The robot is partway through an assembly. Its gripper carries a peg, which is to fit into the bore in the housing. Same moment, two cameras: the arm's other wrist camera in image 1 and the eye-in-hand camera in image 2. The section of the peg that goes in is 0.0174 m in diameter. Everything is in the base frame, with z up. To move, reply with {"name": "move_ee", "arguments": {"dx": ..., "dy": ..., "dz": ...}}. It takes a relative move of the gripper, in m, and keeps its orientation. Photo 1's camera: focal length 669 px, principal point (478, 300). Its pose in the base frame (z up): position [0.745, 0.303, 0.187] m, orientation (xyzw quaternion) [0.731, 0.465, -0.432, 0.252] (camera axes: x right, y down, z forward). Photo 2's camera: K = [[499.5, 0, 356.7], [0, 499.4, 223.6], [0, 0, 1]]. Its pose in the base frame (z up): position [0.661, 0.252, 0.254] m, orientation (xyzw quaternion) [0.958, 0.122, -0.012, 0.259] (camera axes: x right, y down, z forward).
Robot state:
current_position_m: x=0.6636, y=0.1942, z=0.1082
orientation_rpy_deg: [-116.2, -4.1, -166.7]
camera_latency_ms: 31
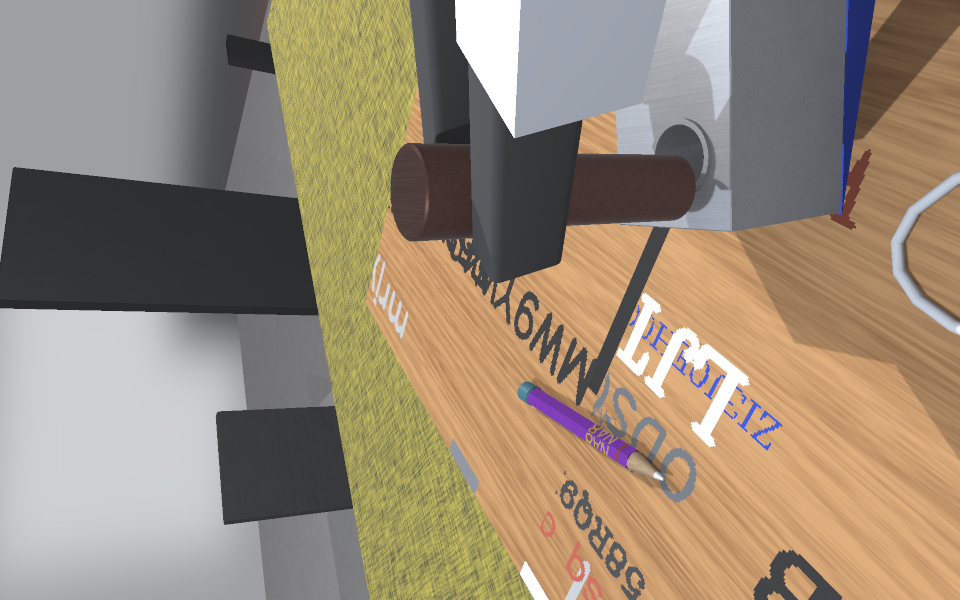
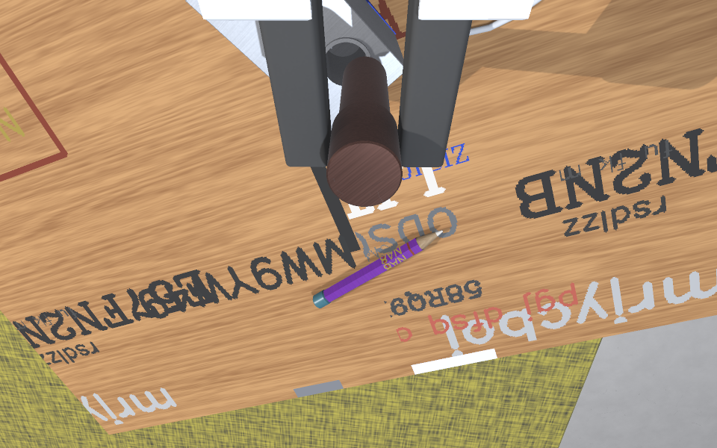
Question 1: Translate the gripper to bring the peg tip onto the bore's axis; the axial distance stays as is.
{"name": "move_ee", "arguments": {"dx": -0.0079, "dy": 0.0017, "dz": 0.0016}}

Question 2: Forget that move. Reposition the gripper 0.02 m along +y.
{"name": "move_ee", "arguments": {"dx": 0.0000, "dy": 0.0200, "dz": 0.0000}}
